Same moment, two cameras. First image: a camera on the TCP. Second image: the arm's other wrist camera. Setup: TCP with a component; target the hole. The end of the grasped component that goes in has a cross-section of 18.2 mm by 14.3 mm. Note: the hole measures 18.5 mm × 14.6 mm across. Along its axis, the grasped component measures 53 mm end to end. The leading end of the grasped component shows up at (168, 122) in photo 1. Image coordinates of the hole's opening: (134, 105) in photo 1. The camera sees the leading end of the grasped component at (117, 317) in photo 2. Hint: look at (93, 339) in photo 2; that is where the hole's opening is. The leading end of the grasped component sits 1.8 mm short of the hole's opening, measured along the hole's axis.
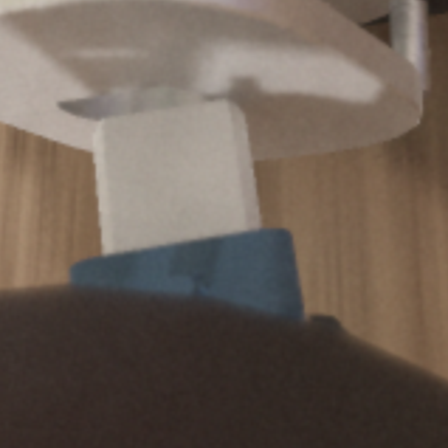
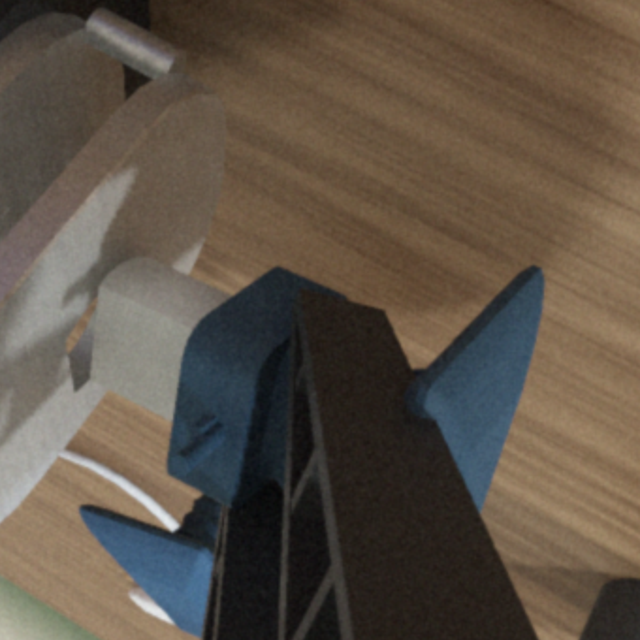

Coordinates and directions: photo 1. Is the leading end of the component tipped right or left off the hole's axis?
left

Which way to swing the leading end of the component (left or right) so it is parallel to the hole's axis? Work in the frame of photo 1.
right

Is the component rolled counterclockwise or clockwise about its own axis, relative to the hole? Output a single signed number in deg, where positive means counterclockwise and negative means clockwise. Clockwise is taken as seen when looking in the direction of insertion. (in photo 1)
-27

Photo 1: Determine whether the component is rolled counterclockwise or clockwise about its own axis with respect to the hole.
clockwise

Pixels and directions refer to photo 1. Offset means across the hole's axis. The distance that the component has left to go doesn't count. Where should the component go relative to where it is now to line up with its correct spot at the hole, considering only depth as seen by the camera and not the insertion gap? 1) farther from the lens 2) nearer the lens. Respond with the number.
2

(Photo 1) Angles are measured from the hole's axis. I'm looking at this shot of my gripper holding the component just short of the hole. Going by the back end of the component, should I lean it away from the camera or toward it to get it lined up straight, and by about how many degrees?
Away from the camera, 6°

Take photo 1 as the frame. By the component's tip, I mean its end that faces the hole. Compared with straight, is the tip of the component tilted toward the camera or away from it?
The tip is tilted 6° away from the camera.
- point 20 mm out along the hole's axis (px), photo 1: (124, 280)
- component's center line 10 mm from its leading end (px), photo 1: (178, 205)
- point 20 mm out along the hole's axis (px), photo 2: (219, 413)
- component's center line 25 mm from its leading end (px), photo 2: (276, 394)
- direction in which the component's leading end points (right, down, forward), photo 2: [-0.85, -0.40, 0.34]
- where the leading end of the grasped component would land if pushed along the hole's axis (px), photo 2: (106, 311)
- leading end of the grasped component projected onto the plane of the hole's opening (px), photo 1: (169, 108)
